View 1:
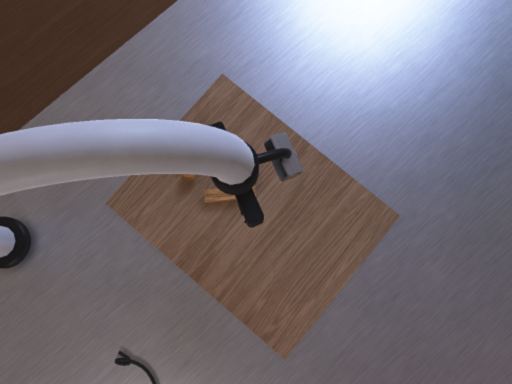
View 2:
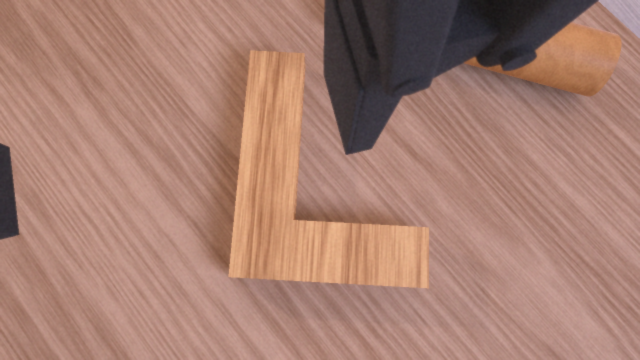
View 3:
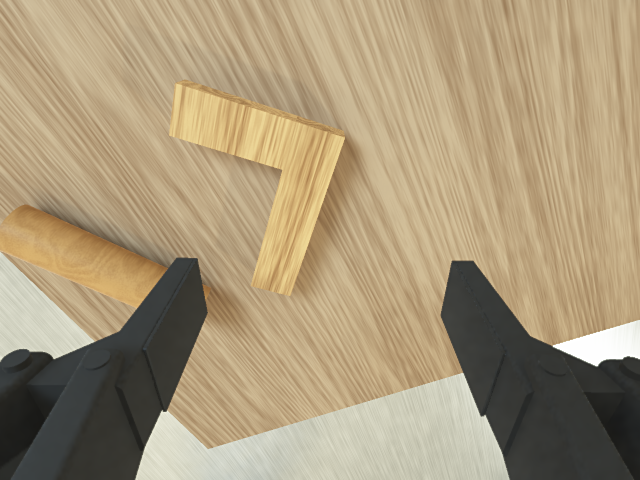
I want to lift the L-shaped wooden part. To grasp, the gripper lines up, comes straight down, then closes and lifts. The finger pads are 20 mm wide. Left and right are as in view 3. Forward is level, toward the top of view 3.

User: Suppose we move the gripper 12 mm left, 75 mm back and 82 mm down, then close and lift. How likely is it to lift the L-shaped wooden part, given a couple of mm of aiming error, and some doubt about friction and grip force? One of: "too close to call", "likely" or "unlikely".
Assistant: unlikely
